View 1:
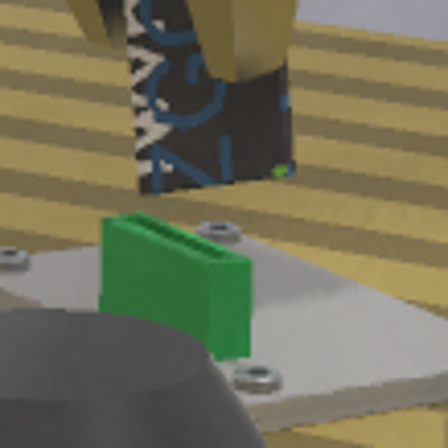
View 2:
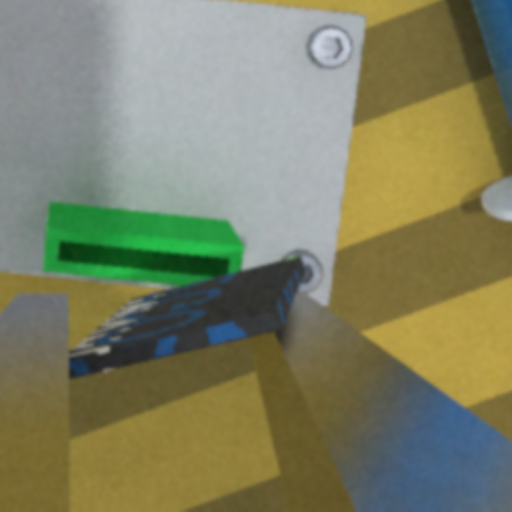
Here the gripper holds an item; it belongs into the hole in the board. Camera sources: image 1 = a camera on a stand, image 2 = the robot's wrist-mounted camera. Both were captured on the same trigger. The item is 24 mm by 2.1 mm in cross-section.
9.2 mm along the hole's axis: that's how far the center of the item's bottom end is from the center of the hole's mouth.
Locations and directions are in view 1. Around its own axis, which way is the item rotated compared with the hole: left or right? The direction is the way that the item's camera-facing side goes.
Right

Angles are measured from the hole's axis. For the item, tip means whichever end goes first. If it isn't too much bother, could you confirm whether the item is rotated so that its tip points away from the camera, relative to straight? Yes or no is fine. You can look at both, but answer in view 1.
No

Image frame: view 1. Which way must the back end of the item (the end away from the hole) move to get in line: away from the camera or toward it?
Toward it

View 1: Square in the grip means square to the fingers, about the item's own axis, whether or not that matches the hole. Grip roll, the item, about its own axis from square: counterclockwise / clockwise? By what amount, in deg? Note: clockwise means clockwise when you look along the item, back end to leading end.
Counterclockwise, 18°

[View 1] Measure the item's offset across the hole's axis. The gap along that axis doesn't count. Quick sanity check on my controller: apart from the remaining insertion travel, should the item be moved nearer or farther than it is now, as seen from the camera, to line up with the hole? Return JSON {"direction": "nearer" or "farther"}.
{"direction": "farther"}

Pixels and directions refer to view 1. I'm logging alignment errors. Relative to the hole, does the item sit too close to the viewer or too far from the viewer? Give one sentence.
It sits too close to the viewer.

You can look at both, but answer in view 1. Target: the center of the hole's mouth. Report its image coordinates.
(175, 236)

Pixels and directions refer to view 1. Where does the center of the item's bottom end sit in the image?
(216, 185)

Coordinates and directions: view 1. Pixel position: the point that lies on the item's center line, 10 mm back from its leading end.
(211, 112)

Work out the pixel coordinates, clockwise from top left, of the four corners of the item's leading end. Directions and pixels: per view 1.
(139, 195), (287, 174), (296, 175), (147, 196)

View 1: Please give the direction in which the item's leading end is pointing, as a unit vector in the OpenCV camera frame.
[0.07, 0.99, -0.13]

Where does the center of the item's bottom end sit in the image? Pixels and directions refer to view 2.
(217, 284)

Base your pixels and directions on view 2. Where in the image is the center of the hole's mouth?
(143, 259)

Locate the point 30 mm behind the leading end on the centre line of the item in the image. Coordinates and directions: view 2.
(169, 341)

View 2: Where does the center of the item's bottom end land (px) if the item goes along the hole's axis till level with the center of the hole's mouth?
(207, 262)

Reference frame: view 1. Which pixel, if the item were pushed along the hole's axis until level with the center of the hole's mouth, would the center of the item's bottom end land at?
(214, 251)

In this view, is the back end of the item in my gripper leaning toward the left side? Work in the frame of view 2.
Yes

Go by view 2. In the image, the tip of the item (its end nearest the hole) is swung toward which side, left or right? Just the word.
right

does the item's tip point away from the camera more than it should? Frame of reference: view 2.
yes

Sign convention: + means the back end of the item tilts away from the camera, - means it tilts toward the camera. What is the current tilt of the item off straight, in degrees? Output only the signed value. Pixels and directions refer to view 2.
-14

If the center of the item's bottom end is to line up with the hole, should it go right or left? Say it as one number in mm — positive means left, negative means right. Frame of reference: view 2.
9

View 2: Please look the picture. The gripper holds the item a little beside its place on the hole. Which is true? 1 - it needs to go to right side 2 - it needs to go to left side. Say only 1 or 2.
2
